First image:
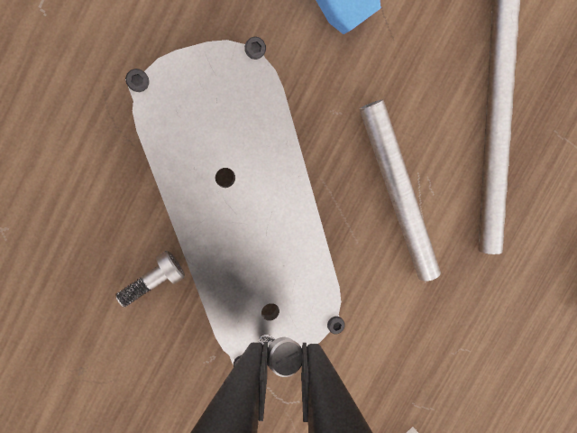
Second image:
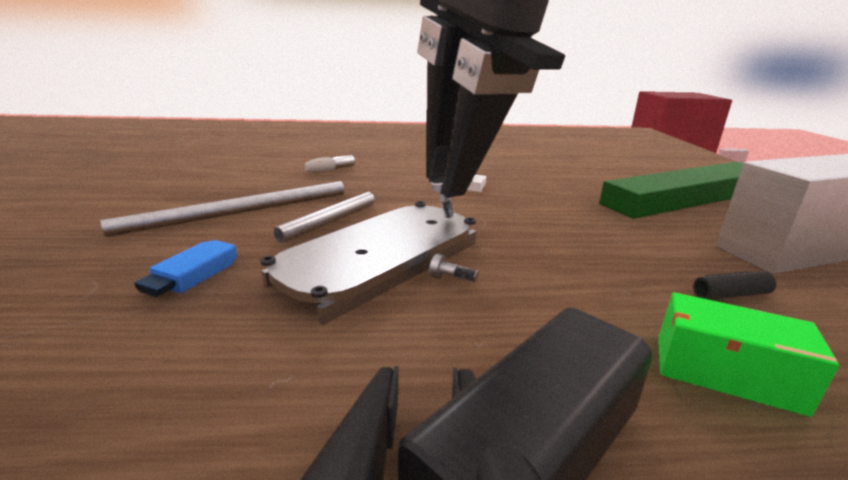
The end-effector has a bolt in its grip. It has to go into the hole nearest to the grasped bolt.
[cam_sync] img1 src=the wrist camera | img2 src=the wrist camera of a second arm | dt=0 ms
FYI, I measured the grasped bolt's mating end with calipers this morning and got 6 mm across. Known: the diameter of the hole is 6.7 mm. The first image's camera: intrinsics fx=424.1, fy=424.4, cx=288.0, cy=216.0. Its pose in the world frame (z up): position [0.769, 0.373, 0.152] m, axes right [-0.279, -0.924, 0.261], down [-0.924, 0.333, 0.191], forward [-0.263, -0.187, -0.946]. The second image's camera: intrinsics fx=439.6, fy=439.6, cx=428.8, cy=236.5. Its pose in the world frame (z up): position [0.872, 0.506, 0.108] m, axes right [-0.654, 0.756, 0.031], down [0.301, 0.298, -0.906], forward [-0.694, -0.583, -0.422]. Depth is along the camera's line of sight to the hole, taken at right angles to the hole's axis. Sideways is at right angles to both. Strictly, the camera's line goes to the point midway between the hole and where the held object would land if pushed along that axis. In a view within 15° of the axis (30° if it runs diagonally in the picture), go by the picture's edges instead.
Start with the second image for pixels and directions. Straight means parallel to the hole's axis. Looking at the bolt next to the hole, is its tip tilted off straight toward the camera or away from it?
Its tip is tilted off away from the camera.
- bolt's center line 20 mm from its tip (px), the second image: [441, 183]

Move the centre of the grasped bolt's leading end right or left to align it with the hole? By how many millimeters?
left, 9.9 mm
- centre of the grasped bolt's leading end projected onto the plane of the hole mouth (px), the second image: [449, 220]
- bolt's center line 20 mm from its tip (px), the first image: [284, 356]
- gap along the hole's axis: 2.2 mm

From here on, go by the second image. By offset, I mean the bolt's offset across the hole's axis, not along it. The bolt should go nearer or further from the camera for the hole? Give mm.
Nearer, 4.1 mm.

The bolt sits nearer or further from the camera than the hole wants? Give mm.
Further, 4.1 mm.
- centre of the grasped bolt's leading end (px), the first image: [265, 342]
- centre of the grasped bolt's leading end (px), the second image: [449, 216]

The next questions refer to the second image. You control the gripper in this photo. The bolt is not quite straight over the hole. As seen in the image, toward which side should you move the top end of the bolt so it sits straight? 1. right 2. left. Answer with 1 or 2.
1

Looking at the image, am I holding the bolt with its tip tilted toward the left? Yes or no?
No
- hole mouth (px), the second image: [431, 222]
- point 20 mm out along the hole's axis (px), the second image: [432, 187]
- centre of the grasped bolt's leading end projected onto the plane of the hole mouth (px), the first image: [264, 339]
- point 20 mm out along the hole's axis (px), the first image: [284, 337]
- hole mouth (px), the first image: [270, 312]
